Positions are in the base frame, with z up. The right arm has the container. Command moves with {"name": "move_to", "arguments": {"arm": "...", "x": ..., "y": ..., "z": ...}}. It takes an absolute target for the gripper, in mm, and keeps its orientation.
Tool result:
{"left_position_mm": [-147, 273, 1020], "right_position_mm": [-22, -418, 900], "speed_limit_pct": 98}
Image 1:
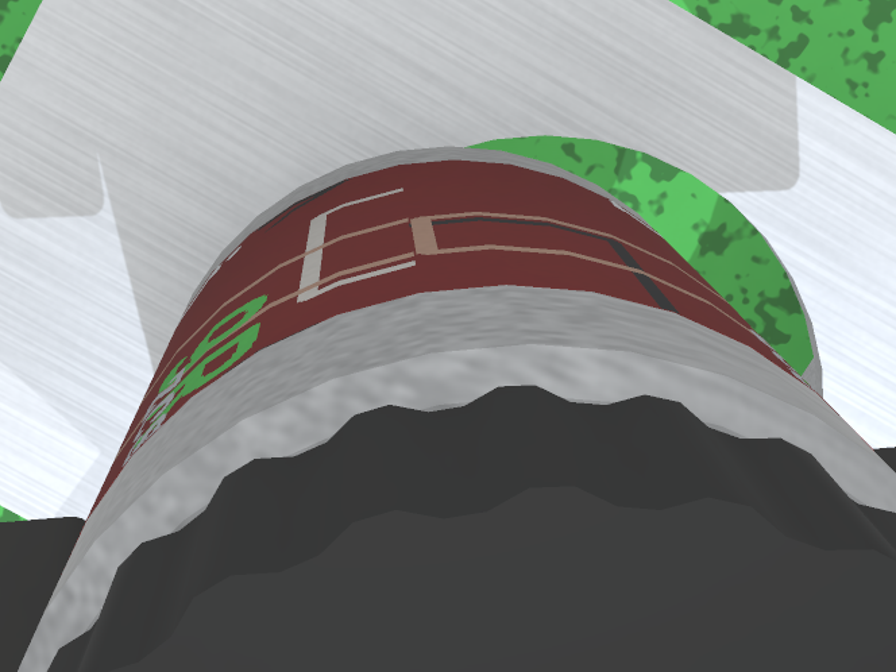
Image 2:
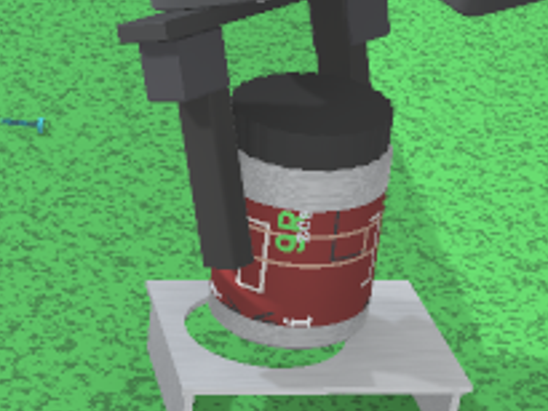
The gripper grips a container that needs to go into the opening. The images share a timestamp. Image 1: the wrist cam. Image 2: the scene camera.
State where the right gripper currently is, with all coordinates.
[-22, -418, 900]
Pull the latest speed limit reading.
98%
